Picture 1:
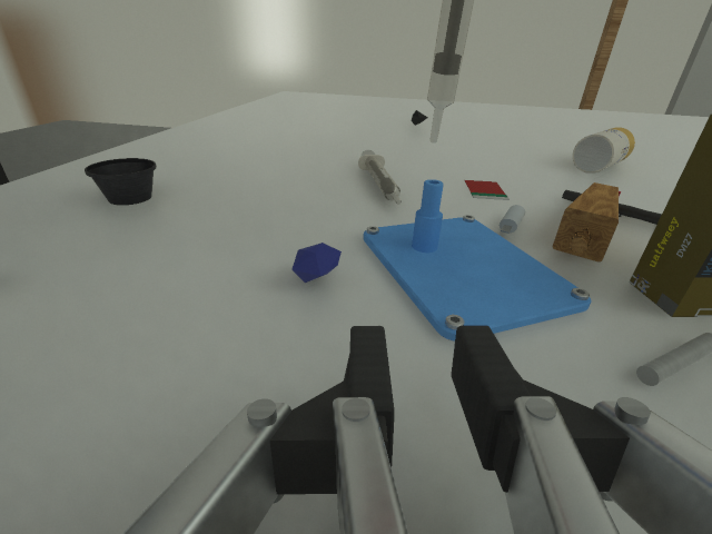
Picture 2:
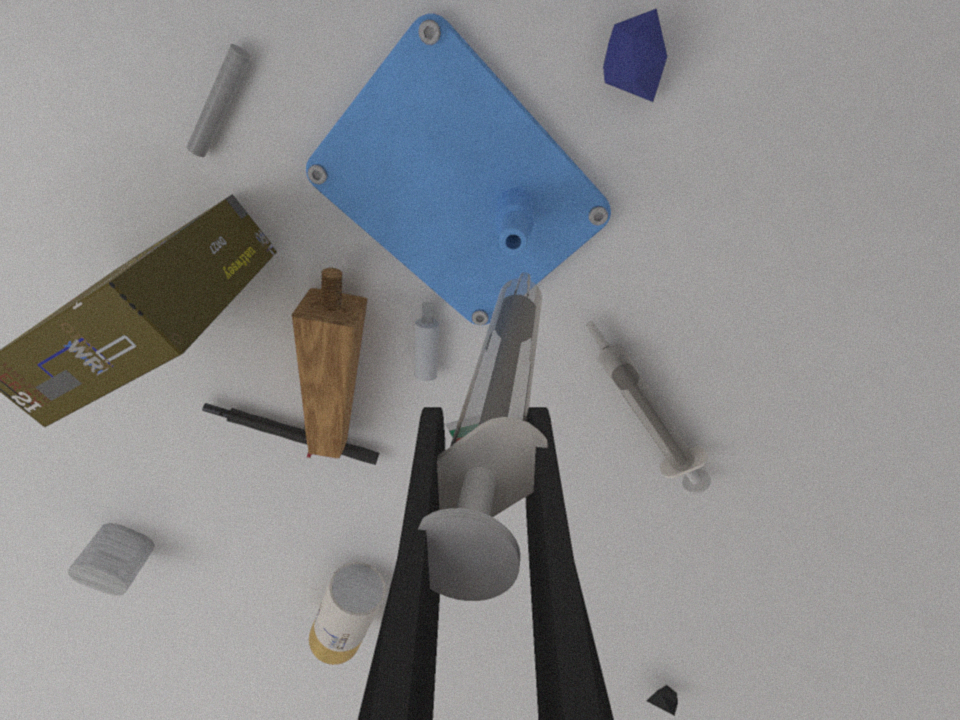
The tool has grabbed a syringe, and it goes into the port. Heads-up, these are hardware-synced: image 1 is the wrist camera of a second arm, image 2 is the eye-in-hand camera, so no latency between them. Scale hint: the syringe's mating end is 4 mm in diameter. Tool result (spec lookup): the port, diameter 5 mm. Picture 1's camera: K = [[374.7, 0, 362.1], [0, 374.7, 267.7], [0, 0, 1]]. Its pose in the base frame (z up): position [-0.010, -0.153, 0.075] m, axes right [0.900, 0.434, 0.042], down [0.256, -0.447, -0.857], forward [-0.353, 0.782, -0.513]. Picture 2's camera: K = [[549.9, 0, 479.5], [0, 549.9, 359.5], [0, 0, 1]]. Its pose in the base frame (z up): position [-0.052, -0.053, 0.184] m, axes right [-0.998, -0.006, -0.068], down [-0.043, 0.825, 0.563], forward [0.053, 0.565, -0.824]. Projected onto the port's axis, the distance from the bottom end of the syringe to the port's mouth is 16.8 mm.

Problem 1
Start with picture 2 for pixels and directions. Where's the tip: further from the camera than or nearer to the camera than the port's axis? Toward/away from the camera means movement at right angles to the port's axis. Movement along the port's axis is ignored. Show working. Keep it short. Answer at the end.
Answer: Picture 2: tip at [525, 277], port at [513, 241]
Picture 1: tip at [433, 141], port at [433, 182]
Let g be the gap along the axis, d the offset away from picture 2's camera, and s the offset to the right in picture 2
s ≈ 3.7 mm
In picture 2 it looks 9.9 mm out along the axis: 0.38 g + 0.93 d - 0.03 s = 9.9
In picture 1 it looks 17.5 mm out along the axis: 0.96 g + 0.29 d + 0.06 s = 17.5
Solving: g = 16.8 mm, d = 3.9 mm
Answer: further

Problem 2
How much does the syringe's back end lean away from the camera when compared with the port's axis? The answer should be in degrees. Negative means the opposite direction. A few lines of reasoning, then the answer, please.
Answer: If it were straight, the syringe would be seen about 26° from end-on
It's seen about 19° from end-on
Its back end leans 26 - 19 = 7° nearer to the camera, so its tip points further from the camera
Answer: -7

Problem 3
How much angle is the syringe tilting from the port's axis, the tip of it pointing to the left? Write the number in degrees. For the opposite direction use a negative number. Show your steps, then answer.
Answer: Tip at [525, 277]
50 mm back along its center line: [508, 353]
If it were straight, that would be at [524, 380]
The difference has a component of 17.2 px to the left
At about 4.76 px/mm, that's 17.2 / 4.76 = 3.6 mm
Its back end leans asin(3.6 / 50) = 4° that way, so its tip points to the right
Answer: -4
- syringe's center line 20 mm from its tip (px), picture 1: [441, 93]
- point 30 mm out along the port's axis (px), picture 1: [443, 112]
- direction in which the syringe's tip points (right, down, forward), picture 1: [-0.05, 0.77, 0.63]
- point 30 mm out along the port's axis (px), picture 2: [511, 285]
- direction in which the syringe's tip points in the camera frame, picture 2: [0.14, -0.45, 0.88]
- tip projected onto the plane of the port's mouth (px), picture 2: [525, 253]
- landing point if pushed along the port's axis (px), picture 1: [428, 178]
